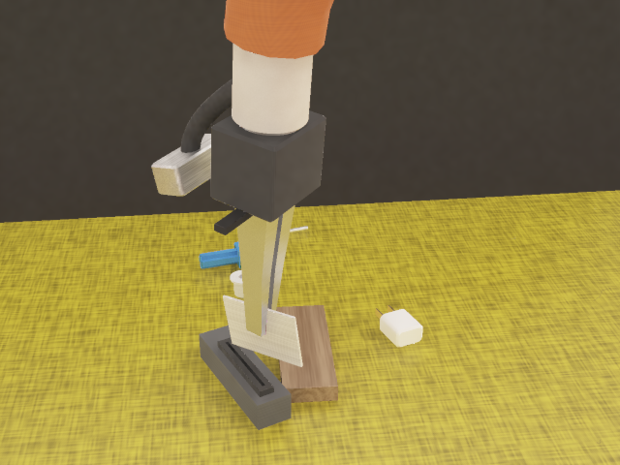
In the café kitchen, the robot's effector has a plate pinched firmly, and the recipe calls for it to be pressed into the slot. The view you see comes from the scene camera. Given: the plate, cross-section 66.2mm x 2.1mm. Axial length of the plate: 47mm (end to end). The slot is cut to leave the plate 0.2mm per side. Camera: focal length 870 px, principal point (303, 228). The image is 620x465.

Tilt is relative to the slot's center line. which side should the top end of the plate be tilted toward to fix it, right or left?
right
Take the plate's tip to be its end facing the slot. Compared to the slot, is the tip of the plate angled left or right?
Right.
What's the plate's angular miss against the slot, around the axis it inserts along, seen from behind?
28 degrees counterclockwise
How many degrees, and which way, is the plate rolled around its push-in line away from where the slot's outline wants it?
28° counterclockwise.
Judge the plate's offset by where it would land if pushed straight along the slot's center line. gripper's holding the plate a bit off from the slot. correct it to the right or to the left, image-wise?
to the left
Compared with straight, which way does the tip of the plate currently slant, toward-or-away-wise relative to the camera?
Away from the camera
